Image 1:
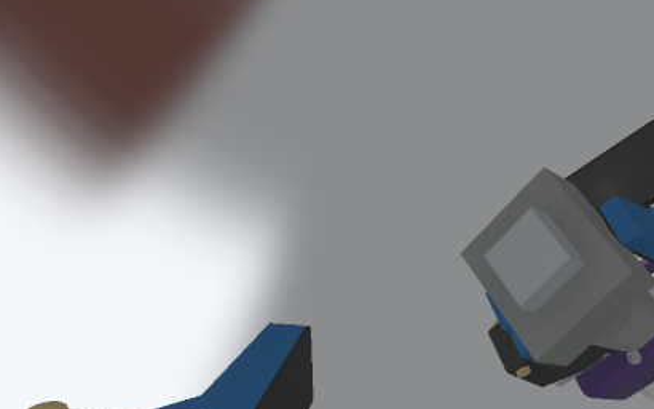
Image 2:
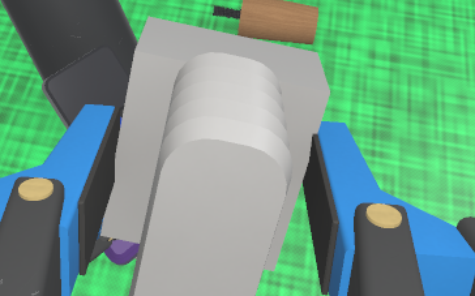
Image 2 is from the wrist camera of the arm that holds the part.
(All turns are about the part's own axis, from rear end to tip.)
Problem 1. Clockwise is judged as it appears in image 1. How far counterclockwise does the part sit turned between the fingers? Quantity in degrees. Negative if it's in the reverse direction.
9

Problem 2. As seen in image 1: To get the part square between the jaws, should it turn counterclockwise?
no

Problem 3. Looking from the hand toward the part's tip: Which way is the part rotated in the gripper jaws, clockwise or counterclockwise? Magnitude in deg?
9° clockwise

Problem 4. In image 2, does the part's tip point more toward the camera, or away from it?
away
